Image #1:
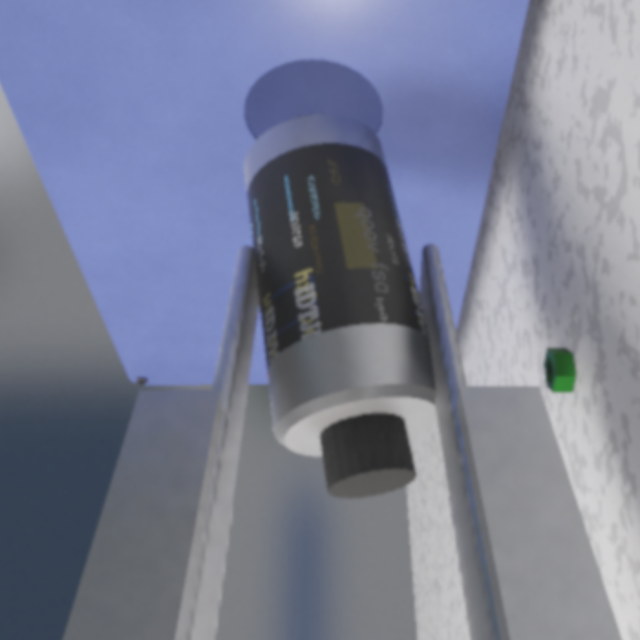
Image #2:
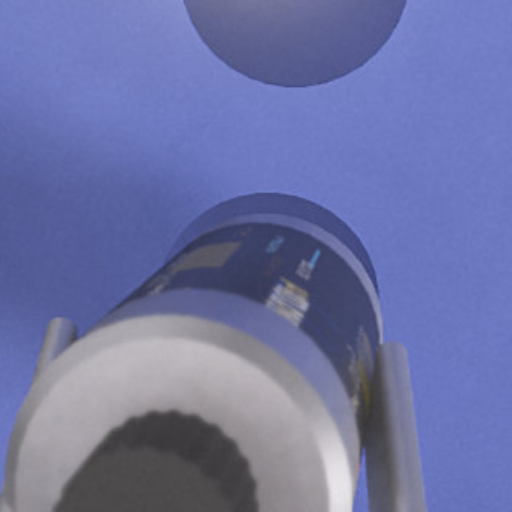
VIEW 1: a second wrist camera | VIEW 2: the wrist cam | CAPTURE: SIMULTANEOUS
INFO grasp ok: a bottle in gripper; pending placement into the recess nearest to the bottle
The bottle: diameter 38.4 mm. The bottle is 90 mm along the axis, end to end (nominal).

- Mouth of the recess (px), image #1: [313, 115]
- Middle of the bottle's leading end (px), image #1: [313, 156]
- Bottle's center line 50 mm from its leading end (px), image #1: [342, 316]
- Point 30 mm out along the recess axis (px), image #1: [312, 191]
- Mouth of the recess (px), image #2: [267, 300]
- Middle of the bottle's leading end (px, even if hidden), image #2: [269, 324]
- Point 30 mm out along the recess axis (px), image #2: [269, 362]
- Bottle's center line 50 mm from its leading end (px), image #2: [216, 416]
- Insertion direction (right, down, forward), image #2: [0.00, -0.15, 0.99]
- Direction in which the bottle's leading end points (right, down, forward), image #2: [0.14, -0.04, 0.99]
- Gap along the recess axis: 0.016 m
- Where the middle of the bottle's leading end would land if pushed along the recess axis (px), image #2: [268, 294]
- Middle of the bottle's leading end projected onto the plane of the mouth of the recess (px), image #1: [313, 118]
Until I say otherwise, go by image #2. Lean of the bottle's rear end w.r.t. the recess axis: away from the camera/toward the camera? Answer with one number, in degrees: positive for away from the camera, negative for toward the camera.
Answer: -6
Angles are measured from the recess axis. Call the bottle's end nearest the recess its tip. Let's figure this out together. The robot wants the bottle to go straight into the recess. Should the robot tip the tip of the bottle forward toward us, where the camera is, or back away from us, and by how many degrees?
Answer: Forward toward us, 6 degrees.
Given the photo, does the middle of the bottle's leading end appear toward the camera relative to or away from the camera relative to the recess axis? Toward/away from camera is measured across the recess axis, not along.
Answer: Toward
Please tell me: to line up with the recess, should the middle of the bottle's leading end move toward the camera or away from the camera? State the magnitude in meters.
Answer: Away, 0.001 m
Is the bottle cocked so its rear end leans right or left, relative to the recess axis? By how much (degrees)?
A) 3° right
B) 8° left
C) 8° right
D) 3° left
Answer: B
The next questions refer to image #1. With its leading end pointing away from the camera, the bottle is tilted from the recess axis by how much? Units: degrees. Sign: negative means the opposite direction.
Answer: -5
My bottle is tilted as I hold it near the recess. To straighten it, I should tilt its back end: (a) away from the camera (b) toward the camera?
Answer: b
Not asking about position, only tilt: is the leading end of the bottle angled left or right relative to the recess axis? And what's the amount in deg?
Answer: Left, 9°
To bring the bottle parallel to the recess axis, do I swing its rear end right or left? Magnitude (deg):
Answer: Left, 9°
